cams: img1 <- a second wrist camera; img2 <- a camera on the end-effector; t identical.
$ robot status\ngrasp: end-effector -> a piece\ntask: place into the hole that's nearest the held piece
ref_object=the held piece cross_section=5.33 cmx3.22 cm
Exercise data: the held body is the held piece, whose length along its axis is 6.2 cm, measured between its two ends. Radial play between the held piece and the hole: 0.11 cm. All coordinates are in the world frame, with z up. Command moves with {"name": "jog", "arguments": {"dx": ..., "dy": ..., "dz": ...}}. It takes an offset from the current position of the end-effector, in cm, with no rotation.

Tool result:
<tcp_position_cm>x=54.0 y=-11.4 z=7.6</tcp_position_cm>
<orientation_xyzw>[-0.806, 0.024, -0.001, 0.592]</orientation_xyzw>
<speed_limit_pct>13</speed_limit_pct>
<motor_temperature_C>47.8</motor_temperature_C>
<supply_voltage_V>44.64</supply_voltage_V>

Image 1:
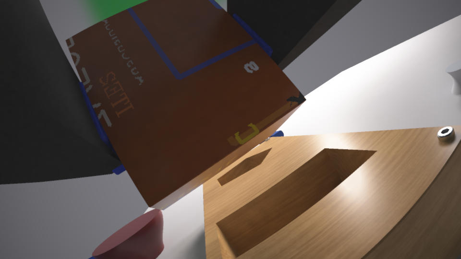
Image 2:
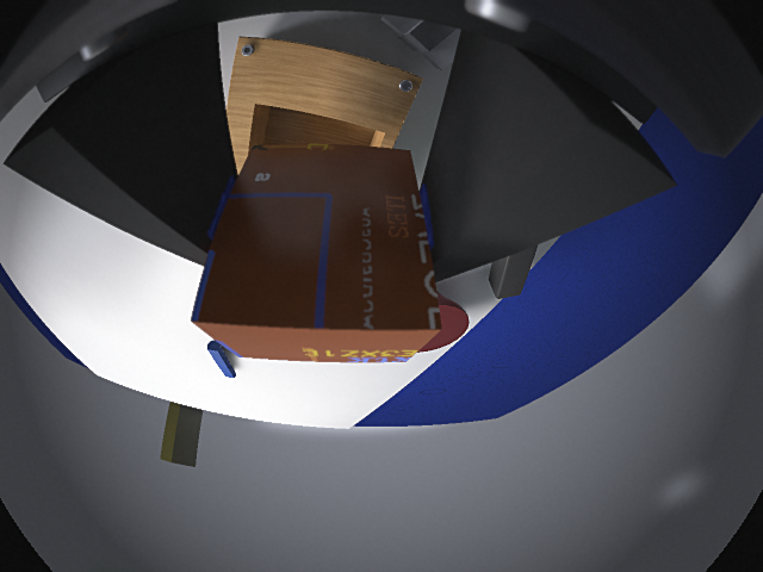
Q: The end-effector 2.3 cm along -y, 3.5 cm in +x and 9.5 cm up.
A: {"name": "jog", "arguments": {"dx": 3.5, "dy": -2.3, "dz": 9.5}}
